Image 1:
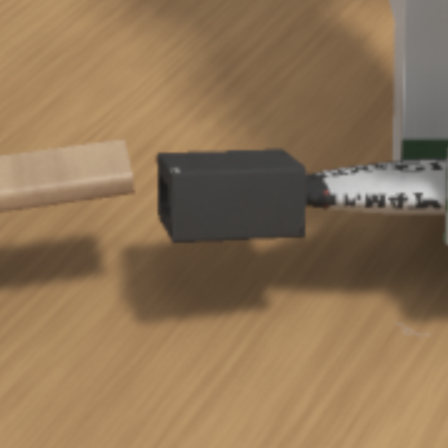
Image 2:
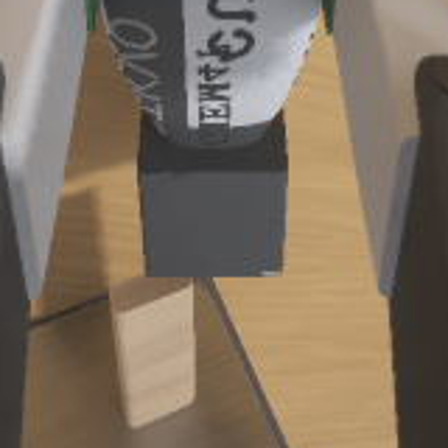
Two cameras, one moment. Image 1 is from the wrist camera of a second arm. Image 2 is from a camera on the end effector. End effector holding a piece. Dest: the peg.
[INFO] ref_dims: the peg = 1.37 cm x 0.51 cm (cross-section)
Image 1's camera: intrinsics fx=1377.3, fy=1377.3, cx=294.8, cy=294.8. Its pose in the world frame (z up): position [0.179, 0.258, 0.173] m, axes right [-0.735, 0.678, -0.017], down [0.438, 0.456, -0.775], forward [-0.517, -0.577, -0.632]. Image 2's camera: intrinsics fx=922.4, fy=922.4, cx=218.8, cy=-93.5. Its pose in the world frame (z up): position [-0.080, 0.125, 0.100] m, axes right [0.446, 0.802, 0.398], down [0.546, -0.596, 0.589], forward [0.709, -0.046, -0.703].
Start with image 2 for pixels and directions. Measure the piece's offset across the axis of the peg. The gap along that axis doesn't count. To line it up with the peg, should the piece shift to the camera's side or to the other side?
the camera's side

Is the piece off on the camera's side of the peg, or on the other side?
the other side

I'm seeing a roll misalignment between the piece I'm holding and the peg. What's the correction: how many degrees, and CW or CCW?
23° CCW

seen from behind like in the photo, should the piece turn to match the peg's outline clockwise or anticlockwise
anticlockwise

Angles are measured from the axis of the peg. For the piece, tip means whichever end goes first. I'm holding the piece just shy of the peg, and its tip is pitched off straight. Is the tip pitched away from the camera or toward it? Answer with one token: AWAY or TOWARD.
TOWARD

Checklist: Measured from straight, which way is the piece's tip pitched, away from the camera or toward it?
The tip is pitched 6° toward the camera.

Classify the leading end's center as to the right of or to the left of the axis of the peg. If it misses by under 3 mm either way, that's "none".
right

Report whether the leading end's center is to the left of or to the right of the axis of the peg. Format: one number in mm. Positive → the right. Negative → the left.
10.2

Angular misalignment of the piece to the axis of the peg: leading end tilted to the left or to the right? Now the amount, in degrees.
1° right
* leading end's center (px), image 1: x=164, y=196
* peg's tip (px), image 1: x=129, y=166
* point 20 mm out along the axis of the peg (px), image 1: x=232, y=152
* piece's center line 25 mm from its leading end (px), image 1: x=295, y=191
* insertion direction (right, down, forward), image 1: [-0.98, 0.15, -0.16]
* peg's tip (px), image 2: x=151, y=285
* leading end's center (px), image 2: x=214, y=242
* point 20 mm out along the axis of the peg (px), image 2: x=147, y=217
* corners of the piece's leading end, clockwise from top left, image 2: x=149, y=209, x=278, y=208, x=283, y=277, x=144, y=278
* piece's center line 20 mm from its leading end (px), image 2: x=212, y=158
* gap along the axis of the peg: 5.1 mm
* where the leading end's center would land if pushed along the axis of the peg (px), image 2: x=213, y=258
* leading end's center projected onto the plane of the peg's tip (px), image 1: x=137, y=200
